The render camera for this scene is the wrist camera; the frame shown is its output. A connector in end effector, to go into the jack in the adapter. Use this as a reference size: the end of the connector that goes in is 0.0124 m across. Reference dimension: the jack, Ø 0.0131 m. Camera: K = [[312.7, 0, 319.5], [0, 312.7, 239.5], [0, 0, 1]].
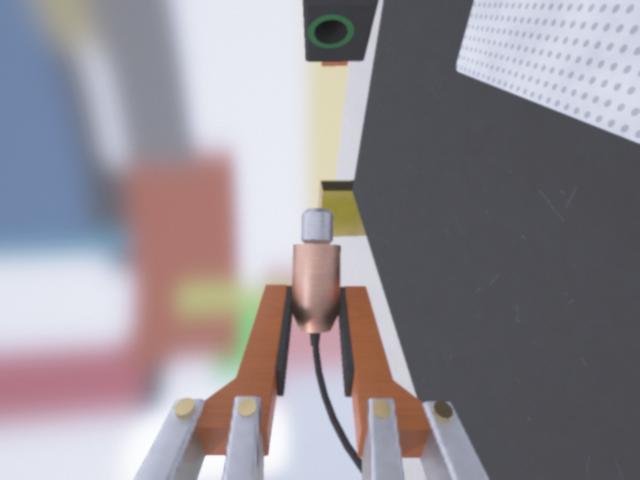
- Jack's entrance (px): (330, 32)
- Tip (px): (317, 209)
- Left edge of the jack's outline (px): (313, 33)
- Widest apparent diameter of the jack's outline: 34 px
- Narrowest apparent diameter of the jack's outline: 25 px
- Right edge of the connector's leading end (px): (328, 209)
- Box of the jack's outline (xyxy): [314, 19, 347, 44]
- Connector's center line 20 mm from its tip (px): (316, 260)
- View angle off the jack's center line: 53°
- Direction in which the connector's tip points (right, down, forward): [0.02, -1.00, 0.07]
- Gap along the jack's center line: 67 mm
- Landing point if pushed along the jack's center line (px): (313, 46)

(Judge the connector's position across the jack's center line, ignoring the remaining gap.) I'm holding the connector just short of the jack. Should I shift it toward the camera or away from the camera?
I should shift it toward the camera.

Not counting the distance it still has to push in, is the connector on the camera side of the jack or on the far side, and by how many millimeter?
On the far side, 7 mm.

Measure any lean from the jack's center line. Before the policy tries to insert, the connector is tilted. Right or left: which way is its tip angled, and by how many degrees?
Right, 3 degrees

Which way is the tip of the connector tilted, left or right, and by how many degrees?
Right, 3 degrees

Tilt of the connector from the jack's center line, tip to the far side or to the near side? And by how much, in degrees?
1° to the far side
